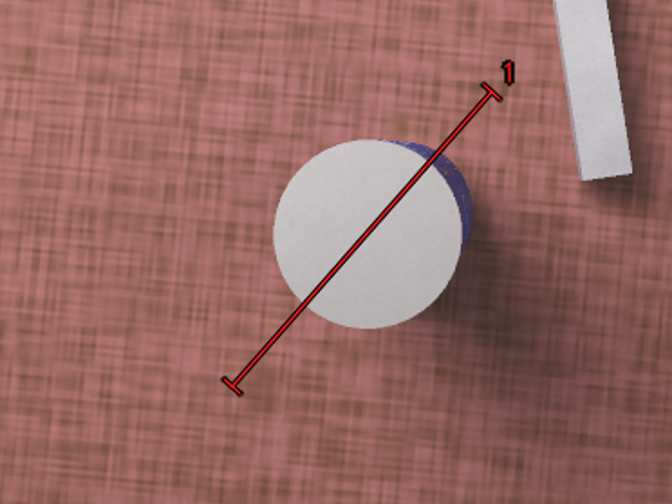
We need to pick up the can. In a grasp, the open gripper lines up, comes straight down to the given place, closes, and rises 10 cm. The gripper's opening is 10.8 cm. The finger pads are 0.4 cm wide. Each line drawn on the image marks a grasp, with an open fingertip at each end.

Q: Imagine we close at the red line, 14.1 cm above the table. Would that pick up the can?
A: No
